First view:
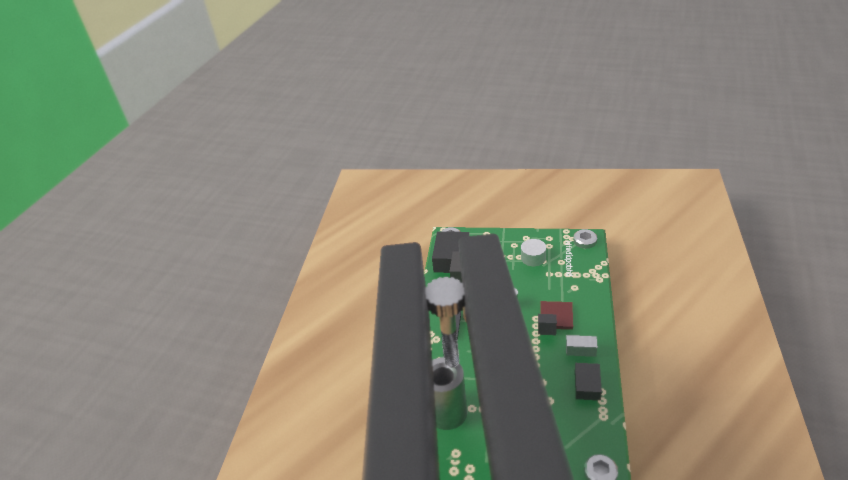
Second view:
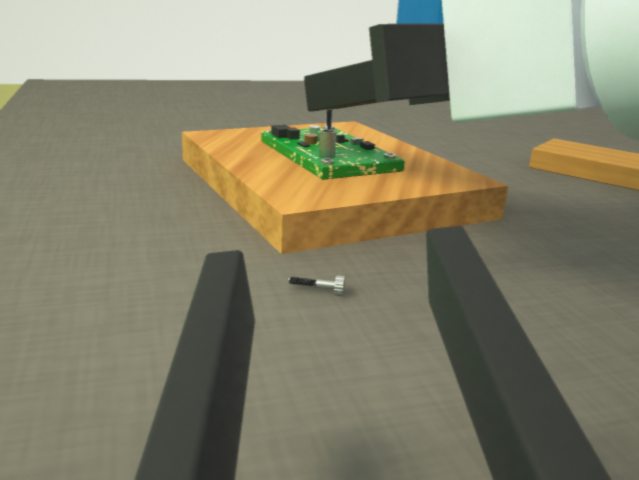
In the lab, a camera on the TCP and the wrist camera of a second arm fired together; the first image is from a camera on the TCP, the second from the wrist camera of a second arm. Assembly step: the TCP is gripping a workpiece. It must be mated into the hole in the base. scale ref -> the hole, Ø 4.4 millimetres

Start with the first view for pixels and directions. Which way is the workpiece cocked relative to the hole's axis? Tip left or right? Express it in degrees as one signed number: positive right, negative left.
0
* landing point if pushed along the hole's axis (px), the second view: [328, 129]
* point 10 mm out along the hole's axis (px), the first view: [438, 340]
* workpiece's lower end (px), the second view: [328, 129]
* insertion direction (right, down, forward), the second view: [-0.05, 0.92, 0.38]

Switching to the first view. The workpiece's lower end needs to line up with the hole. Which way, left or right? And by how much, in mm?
left, 2.1 mm

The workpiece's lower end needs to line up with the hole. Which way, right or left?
left
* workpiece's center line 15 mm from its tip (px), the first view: [446, 309]
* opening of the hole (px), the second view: [328, 131]
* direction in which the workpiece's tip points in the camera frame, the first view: [0.09, 0.76, 0.65]
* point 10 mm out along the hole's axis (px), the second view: [329, 110]
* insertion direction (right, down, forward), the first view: [0.10, 0.75, 0.65]
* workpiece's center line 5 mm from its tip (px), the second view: [328, 119]
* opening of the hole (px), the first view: [442, 374]
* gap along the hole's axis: 0.2 mm
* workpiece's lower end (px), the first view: [451, 362]

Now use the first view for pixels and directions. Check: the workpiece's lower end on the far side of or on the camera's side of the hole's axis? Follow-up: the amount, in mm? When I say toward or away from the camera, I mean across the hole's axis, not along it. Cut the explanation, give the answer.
far side, 2.5 mm
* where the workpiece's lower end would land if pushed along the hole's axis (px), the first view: [451, 362]
